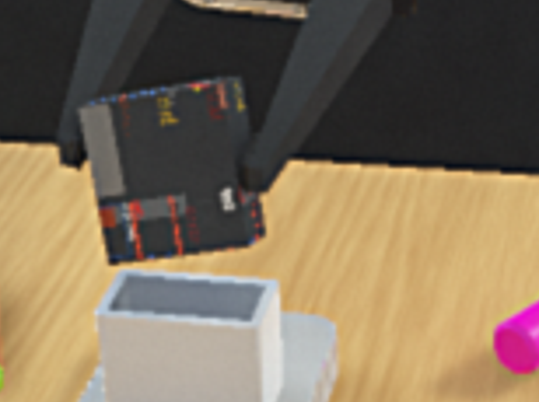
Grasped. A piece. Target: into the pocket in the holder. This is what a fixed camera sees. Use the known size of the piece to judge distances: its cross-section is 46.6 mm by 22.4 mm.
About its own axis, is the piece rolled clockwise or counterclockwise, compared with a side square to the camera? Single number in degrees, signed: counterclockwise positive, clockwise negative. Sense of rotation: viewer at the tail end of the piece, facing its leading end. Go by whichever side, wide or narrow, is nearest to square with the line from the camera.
-19

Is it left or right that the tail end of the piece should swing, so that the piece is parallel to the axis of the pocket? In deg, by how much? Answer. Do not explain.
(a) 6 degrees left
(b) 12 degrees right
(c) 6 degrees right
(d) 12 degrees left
c

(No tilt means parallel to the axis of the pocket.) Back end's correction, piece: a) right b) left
a

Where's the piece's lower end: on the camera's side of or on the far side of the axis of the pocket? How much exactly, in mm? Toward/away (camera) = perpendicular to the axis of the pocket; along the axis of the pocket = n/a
Unclear from this view: probably between 7.0 mm to the camera's side and 4.0 mm to the far side. I'd look again from closer, or from another side.

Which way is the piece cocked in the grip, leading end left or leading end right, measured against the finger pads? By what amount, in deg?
Right, 16 degrees

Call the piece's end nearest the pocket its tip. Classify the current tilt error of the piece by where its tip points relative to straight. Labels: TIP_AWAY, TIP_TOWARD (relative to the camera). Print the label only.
TIP_TOWARD
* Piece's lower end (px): [187, 251]
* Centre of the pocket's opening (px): [187, 297]
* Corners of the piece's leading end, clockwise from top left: [110, 265], [132, 254], [264, 236], [247, 248]
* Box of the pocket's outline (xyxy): [106, 274, 267, 321]
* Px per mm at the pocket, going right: 3.1
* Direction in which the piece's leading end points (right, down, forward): [0.17, 0.94, 0.28]
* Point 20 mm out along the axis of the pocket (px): [183, 242]
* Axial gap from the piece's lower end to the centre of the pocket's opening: 16.7 mm
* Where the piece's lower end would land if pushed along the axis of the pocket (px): [191, 296]
